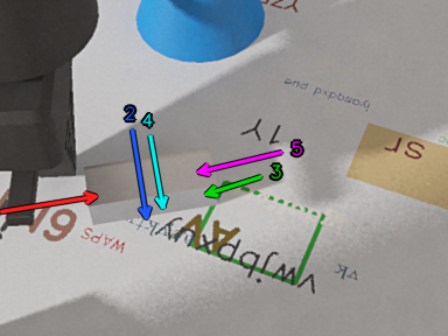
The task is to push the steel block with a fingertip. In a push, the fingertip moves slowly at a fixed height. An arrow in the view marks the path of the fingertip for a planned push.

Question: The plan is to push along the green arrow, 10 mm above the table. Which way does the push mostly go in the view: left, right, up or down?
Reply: left

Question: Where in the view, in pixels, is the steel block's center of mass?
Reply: (151, 185)

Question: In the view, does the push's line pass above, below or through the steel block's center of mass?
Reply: Below it

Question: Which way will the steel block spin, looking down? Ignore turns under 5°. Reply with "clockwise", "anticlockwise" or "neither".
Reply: clockwise
